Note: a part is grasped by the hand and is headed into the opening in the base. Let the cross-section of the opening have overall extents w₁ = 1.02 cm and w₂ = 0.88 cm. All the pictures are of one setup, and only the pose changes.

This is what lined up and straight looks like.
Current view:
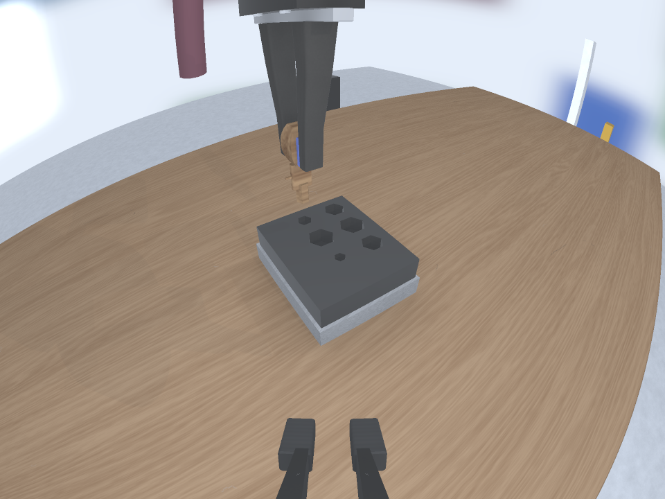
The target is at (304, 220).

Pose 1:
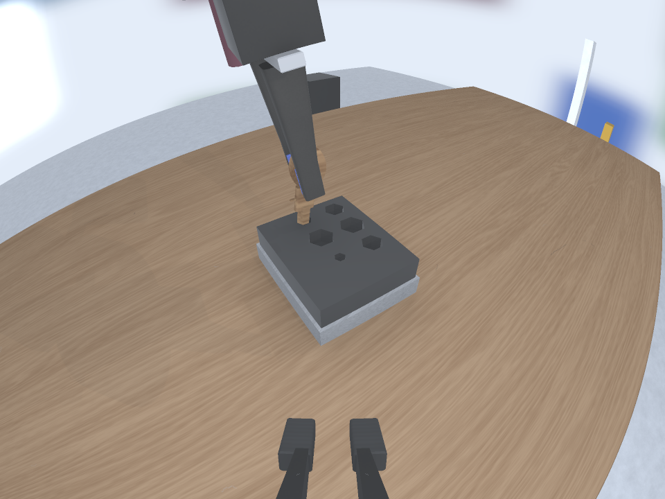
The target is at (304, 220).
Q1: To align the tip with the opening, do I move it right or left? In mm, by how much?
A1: right, 1 mm
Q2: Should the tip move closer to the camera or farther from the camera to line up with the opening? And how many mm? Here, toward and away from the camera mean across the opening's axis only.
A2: farther, 4 mm
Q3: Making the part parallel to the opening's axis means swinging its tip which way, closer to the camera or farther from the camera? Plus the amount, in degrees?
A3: closer, 0.9°
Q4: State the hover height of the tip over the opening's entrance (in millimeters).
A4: 3 mm

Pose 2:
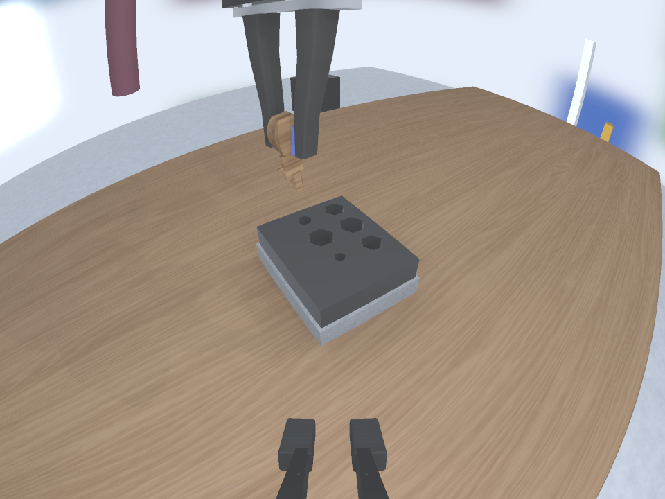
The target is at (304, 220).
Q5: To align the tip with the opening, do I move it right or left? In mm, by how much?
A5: right, 3 mm
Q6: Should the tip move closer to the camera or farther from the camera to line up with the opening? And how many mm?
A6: closer, 6 mm
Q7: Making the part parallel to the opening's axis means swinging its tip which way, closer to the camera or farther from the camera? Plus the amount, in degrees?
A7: closer, 5.6°
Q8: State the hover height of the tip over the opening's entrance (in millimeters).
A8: 22 mm

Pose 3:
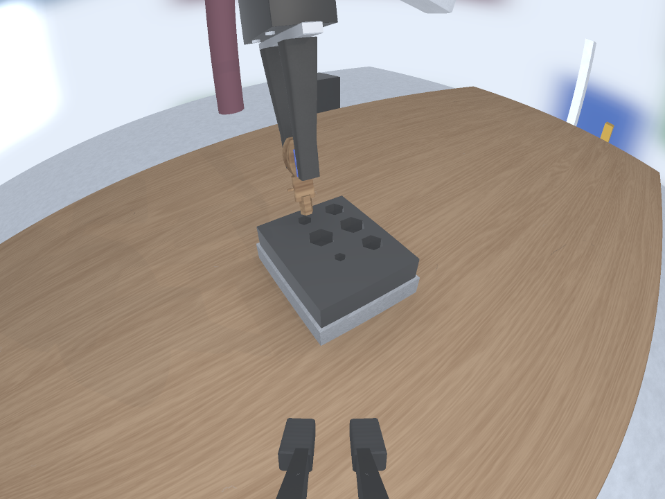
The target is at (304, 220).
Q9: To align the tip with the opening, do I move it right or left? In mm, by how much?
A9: left, 2 mm
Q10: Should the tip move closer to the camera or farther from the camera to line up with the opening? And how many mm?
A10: closer, 3 mm
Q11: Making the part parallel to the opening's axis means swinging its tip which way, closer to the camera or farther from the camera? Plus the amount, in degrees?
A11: farther, 8.9°
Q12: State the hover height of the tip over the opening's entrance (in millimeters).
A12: 4 mm

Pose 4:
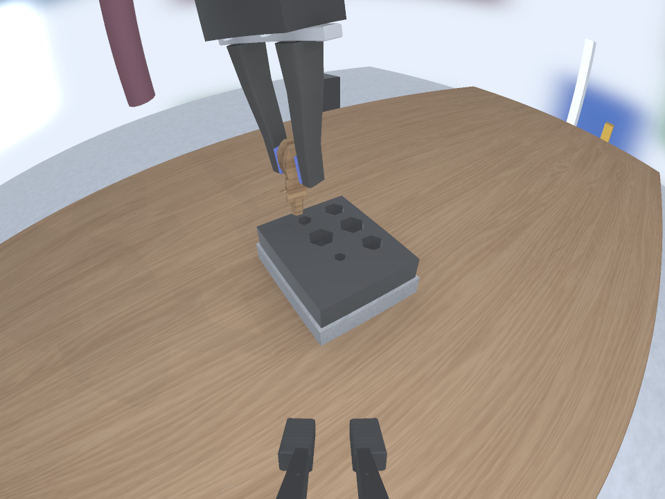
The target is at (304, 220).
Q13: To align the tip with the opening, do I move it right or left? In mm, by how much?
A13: right, 4 mm
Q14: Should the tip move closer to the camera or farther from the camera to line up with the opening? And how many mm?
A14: farther, 1 mm
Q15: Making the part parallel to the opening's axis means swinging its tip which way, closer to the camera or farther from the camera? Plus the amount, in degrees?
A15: closer, 4.7°
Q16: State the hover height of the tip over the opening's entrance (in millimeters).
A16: 8 mm

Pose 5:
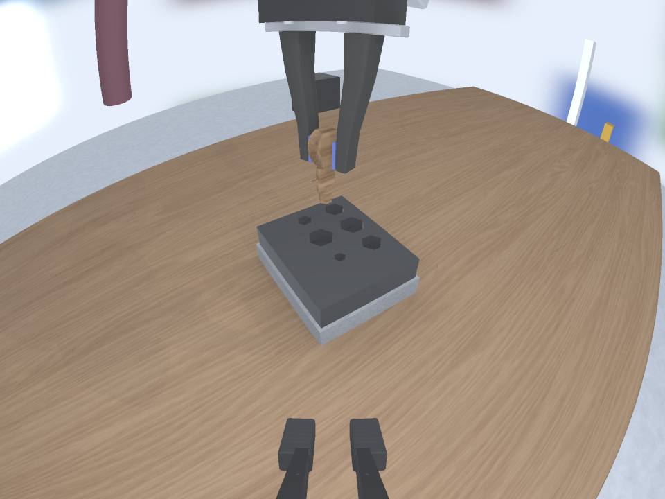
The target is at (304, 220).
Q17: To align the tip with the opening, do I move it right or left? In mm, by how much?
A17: left, 15 mm
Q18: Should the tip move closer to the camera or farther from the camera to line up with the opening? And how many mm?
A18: closer, 8 mm
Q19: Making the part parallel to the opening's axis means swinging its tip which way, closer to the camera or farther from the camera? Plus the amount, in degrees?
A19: closer, 2.3°
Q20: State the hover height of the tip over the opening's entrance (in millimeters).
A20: 10 mm

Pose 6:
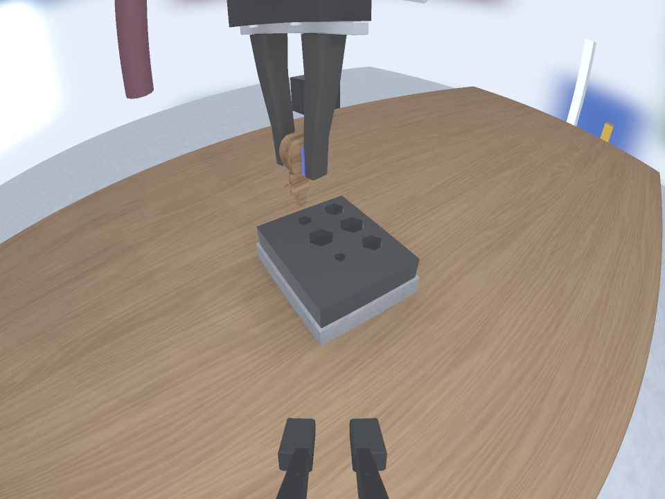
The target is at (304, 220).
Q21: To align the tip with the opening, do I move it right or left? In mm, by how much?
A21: right, 1 mm
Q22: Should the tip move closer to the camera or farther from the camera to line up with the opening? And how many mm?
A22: closer, 5 mm
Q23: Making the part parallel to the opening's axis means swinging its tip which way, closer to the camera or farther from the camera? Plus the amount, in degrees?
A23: closer, 8.5°
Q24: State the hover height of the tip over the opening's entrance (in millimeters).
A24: 10 mm

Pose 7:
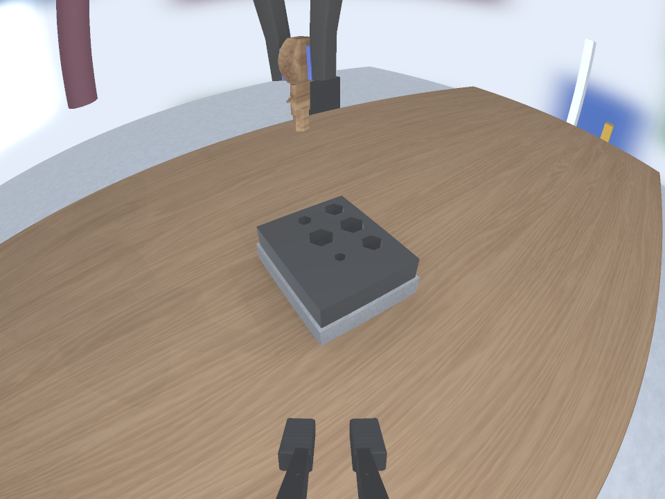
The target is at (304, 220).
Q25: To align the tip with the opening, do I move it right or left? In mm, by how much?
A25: left, 2 mm
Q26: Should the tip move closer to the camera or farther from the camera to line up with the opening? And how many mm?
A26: farther, 2 mm
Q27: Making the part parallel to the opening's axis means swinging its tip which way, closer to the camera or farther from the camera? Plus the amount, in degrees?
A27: closer, 3.2°
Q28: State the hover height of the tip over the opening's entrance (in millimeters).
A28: 65 mm
